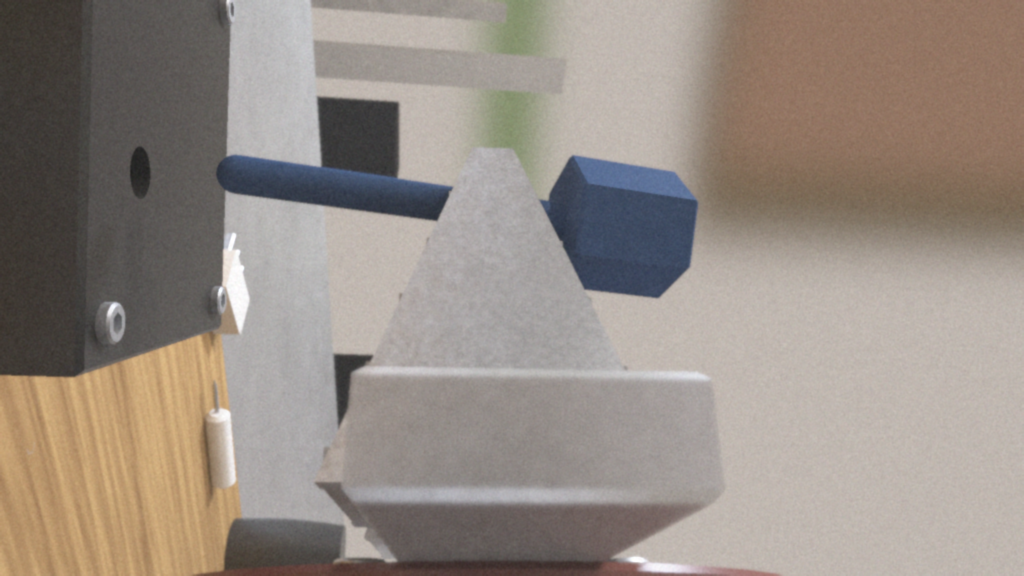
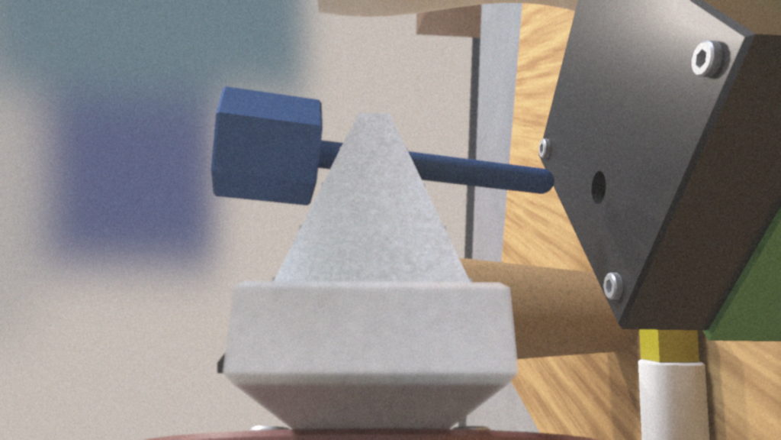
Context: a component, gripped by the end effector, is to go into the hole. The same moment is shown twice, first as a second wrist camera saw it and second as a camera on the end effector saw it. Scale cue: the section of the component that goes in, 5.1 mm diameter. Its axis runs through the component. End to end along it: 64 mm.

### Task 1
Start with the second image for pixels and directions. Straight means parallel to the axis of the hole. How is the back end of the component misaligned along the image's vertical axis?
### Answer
Tilted up
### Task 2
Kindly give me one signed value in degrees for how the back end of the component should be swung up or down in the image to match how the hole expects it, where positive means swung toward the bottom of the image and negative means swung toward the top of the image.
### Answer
+5°
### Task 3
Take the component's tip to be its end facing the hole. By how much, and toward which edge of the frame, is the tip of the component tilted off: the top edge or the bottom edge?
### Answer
5° toward the bottom edge
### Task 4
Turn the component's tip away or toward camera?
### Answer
toward
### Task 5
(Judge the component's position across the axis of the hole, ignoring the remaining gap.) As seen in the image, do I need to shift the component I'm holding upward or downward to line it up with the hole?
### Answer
downward
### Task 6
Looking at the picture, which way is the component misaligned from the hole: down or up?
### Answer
Up
